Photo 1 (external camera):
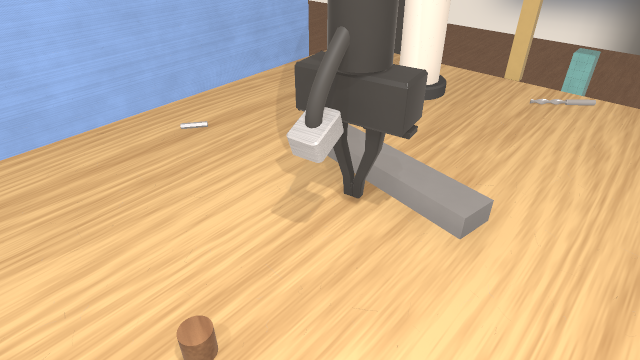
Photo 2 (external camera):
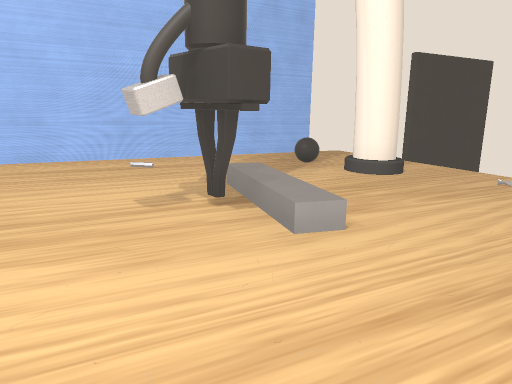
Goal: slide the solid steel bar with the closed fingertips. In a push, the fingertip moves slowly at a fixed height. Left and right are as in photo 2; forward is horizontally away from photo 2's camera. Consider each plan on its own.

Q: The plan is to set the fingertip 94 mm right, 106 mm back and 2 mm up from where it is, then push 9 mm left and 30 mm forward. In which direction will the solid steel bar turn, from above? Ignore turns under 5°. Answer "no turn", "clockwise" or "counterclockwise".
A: no turn

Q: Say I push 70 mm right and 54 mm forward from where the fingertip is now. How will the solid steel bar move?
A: It slides, and turns clockwise by about 25° (seen from above).

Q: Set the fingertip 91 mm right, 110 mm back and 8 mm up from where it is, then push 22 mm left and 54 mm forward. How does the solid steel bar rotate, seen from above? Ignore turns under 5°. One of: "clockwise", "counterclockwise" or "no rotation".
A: no rotation

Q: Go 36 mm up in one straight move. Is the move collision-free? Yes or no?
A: Yes

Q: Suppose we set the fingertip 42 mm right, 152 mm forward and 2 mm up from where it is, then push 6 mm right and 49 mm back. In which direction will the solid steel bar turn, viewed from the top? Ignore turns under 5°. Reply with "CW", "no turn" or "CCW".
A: no turn

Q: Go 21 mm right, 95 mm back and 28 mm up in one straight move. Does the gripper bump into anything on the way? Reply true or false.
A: false
